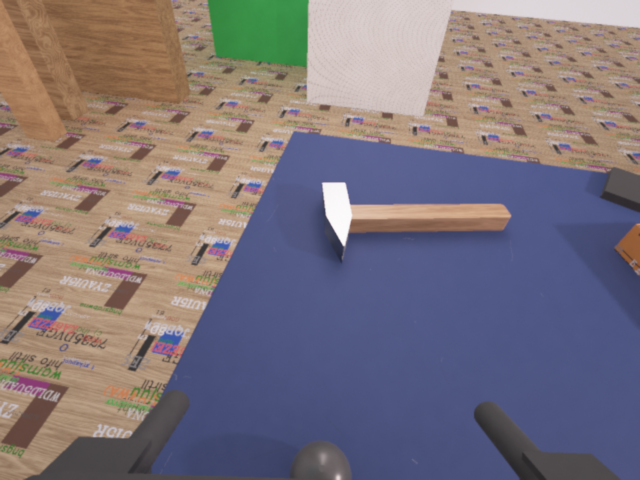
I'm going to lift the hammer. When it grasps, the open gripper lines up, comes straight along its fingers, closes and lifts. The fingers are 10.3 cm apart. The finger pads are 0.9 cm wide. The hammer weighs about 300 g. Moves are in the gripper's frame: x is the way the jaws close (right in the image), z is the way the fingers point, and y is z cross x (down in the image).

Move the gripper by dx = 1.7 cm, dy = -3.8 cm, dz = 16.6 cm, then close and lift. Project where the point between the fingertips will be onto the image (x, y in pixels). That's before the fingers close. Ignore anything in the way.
(345, 251)

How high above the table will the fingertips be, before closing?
1.7 cm

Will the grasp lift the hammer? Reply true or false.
false
